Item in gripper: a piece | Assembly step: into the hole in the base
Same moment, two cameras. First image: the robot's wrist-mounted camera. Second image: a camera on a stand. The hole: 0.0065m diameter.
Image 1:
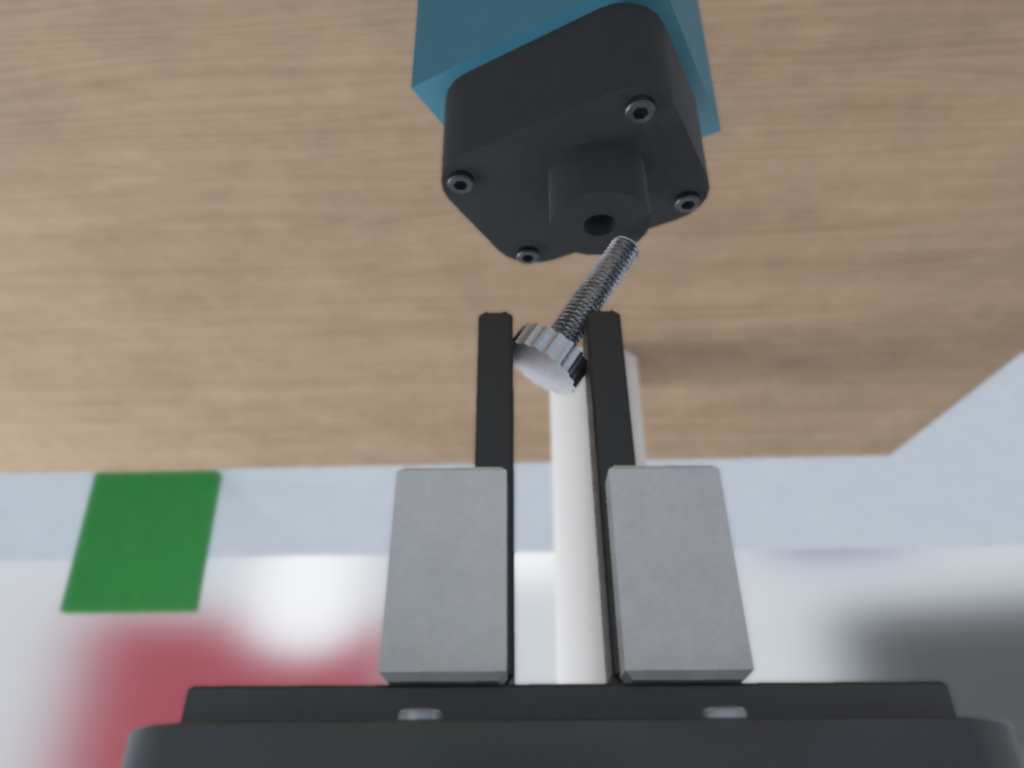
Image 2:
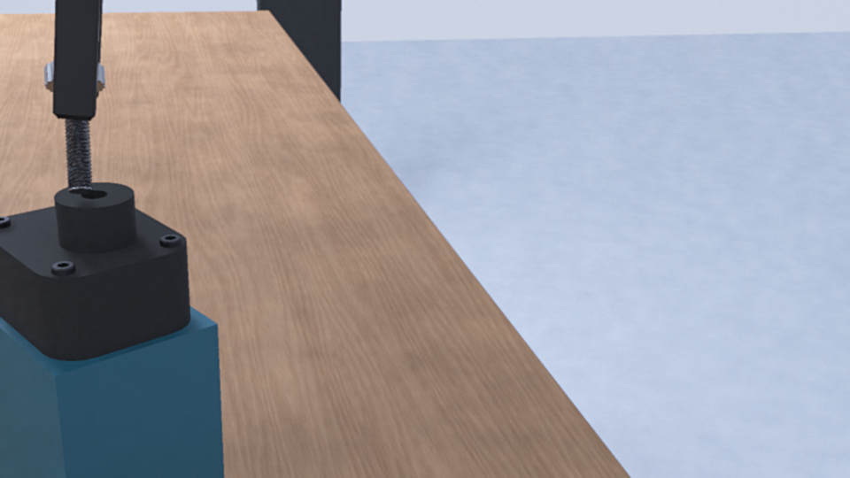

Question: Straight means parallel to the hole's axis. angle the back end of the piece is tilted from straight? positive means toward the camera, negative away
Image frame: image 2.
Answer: -33°

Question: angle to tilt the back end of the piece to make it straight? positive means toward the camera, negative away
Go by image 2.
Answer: +33°

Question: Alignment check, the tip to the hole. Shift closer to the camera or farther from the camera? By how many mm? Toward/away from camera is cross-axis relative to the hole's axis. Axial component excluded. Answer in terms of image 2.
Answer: farther, 5 mm

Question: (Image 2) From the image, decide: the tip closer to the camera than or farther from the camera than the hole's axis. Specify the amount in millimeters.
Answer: closer, 5 mm

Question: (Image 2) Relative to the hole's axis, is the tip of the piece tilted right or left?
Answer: left
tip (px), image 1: [627, 246]
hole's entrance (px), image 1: [599, 225]
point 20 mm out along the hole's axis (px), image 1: [606, 315]
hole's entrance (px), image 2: [94, 194]
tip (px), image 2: [80, 191]
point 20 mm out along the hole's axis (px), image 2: [87, 117]
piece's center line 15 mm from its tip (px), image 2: [77, 132]
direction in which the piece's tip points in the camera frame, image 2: [0.11, 0.98, -0.18]
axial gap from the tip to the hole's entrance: 3 mm
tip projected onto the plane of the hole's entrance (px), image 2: [81, 202]
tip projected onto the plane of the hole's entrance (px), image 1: [625, 234]
